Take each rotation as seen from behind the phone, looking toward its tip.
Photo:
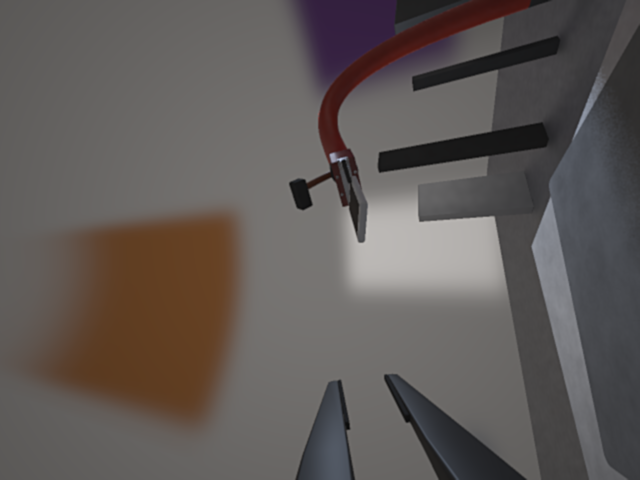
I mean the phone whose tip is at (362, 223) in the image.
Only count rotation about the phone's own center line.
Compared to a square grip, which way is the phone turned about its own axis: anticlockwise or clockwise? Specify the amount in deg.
15° anticlockwise
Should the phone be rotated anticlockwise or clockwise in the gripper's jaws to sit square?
Clockwise
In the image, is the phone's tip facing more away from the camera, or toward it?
Toward
